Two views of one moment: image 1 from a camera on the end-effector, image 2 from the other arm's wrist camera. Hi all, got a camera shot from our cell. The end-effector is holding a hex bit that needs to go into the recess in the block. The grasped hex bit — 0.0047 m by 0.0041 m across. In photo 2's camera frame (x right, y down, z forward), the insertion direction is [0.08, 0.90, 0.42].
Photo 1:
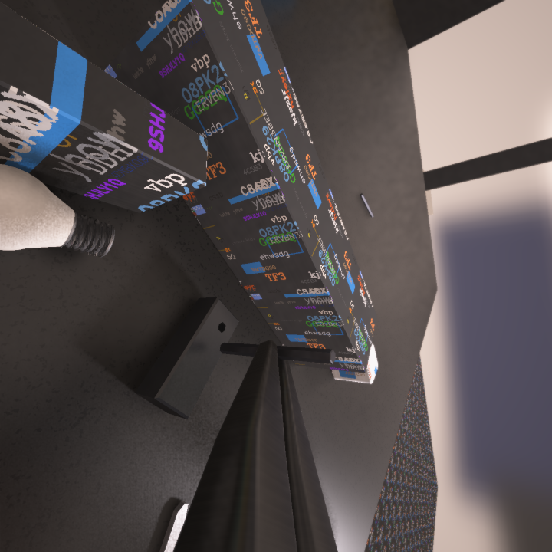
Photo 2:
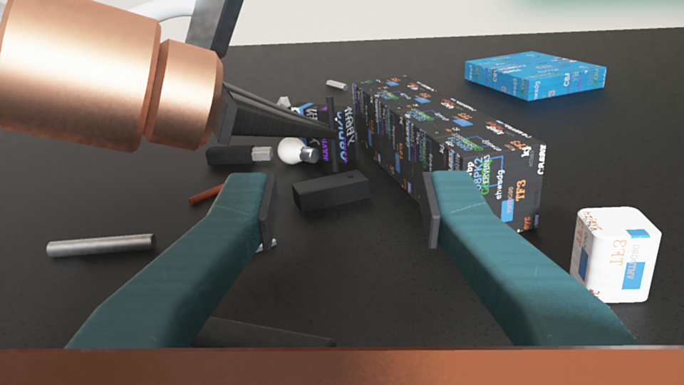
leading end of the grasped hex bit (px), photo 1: (223, 348)
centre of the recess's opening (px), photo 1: (222, 327)
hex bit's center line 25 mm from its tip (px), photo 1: (269, 351)
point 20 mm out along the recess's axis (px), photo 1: (255, 328)
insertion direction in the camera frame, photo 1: [-0.82, 0.09, 0.57]
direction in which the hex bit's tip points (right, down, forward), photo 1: [-0.82, 0.09, 0.57]
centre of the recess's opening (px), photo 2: (350, 176)
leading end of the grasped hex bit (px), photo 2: (336, 171)
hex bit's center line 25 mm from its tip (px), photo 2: (333, 135)
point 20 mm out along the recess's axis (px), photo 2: (348, 149)
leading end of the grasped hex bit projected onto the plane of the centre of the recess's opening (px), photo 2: (337, 180)
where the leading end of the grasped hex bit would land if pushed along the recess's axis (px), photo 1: (212, 347)

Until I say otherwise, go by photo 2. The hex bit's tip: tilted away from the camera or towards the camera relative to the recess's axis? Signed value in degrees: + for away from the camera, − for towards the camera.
-0.2

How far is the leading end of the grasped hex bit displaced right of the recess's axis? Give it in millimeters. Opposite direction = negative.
-9.3

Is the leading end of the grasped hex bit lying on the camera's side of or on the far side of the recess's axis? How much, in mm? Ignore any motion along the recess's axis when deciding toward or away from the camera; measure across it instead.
4.1 mm to the camera's side

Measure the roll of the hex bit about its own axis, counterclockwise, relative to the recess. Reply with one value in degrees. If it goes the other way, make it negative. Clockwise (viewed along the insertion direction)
-0.6

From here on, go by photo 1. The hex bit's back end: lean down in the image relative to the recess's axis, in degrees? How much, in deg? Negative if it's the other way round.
-0.1
